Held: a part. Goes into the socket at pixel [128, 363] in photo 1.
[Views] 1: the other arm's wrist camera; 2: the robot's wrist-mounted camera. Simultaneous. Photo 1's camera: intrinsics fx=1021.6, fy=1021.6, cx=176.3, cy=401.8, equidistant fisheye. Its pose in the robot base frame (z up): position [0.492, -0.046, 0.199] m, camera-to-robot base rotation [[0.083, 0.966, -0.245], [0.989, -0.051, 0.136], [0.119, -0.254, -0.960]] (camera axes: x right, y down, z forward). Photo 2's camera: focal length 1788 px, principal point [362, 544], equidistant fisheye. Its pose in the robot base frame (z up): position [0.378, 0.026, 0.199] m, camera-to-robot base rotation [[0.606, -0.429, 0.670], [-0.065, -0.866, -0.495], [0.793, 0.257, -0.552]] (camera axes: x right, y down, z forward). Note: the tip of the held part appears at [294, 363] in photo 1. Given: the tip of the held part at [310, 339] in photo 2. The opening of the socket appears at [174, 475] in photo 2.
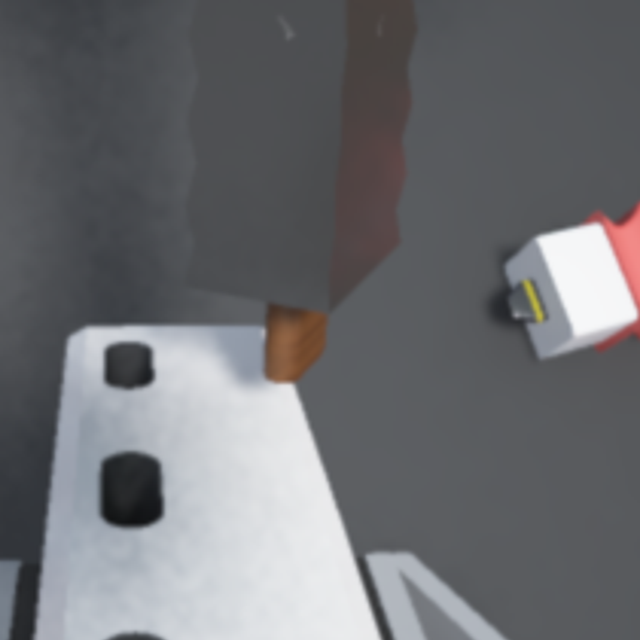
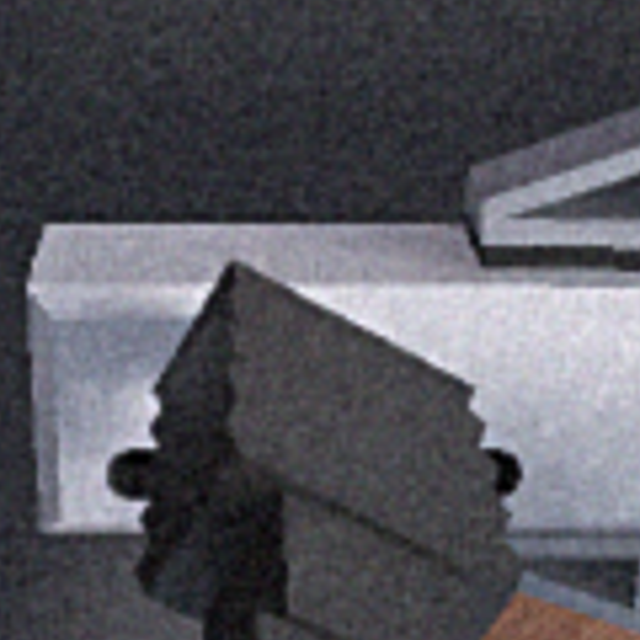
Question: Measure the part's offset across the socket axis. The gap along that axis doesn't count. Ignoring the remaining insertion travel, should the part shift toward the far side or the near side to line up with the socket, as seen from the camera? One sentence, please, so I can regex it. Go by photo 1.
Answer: It should shift toward the far side.
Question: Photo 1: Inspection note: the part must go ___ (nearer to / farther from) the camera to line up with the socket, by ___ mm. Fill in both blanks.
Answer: Farther from, 9 mm
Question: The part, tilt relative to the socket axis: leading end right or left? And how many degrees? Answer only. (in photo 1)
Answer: 0.0°
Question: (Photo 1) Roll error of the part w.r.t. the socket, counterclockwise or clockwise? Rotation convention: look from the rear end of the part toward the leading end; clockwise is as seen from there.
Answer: Clockwise
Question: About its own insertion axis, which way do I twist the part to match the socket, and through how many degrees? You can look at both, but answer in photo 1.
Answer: Counterclockwise, through 29.3 degrees.
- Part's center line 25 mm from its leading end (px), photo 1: [312, 58]
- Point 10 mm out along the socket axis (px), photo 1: [128, 261]
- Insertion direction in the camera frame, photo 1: [-0.01, 0.90, 0.44]
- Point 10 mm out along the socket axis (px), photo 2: [170, 537]
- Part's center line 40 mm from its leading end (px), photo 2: [336, 631]
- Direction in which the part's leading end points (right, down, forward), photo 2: [-0.06, -0.49, 0.87]
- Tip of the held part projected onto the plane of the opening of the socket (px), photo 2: [308, 315]
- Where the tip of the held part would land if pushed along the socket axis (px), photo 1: [291, 413]
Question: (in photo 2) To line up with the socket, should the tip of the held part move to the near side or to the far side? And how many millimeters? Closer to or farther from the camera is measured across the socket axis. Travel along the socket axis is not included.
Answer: Far side, 14 mm
